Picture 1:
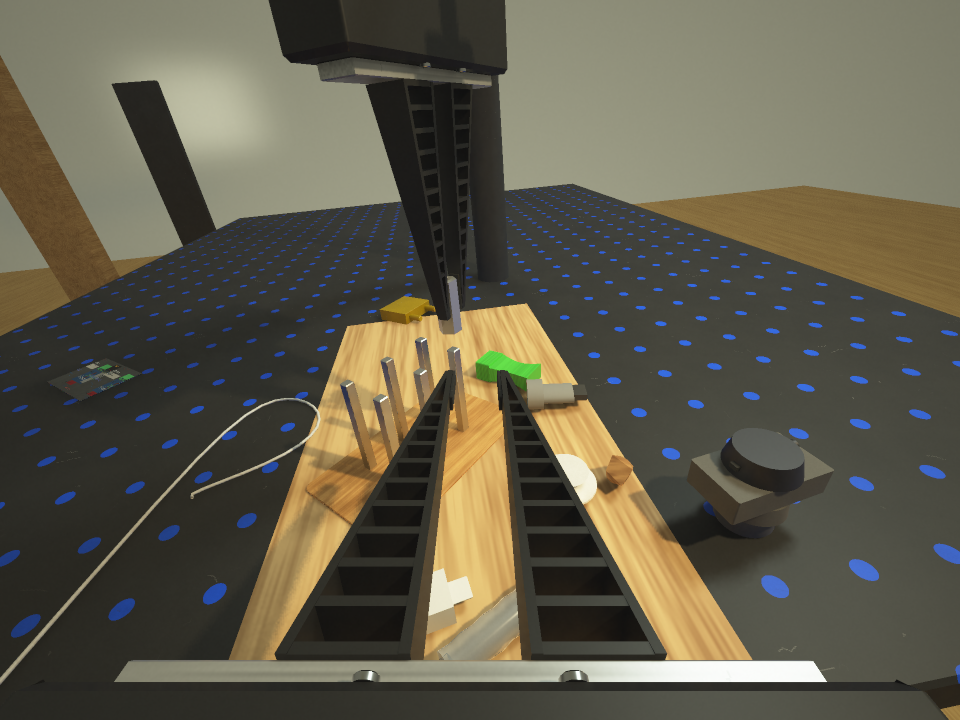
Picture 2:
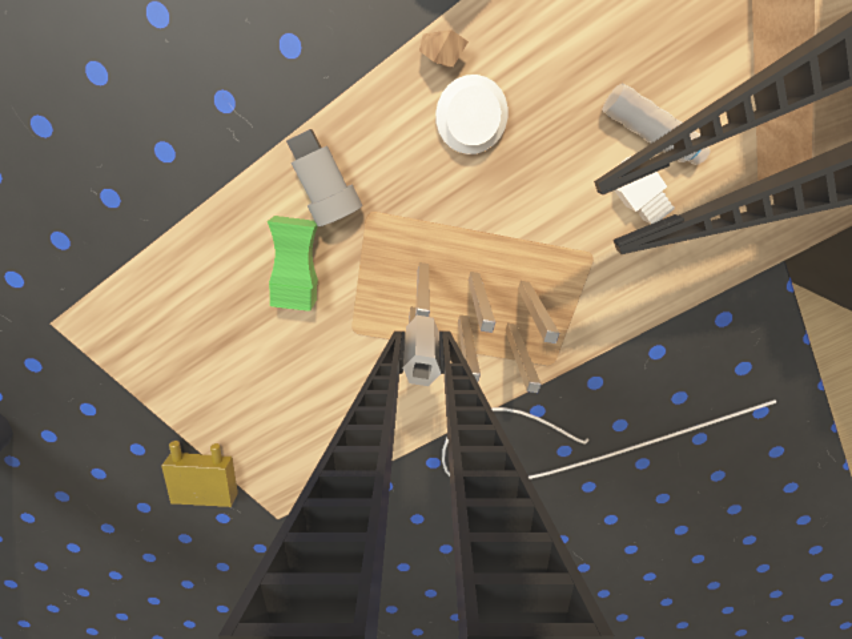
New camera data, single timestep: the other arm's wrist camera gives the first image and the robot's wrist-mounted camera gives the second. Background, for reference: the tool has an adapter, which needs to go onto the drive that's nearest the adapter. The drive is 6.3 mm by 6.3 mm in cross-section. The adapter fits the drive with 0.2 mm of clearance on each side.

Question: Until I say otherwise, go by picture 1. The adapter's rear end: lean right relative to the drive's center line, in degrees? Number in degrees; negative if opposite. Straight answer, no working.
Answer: 0

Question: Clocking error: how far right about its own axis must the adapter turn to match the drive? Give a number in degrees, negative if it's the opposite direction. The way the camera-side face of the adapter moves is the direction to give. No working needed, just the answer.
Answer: 0
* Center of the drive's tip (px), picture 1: (453, 348)
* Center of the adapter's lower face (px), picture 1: (450, 330)
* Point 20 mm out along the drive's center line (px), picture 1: (449, 321)
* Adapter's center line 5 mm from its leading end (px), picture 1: (449, 323)
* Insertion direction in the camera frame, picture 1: [0.08, 0.86, 0.50]
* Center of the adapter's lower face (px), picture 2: (422, 328)
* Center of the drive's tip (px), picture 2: (422, 315)
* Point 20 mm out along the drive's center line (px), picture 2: (422, 335)
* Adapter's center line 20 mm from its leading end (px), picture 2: (422, 351)
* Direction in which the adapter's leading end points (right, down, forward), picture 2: [0.00, -0.44, 0.90]
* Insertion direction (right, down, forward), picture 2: [0.00, -0.44, 0.90]
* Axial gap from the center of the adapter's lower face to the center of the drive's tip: 13.8 mm
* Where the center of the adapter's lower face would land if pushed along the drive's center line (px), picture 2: (422, 315)
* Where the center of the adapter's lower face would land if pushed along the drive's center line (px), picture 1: (453, 348)
